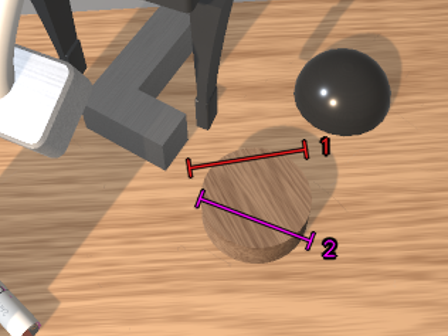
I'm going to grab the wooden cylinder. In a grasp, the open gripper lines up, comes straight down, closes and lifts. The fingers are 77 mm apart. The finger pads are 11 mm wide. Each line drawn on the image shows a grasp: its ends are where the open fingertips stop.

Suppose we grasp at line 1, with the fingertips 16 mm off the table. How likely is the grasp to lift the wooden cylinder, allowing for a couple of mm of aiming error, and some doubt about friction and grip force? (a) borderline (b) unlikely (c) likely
b
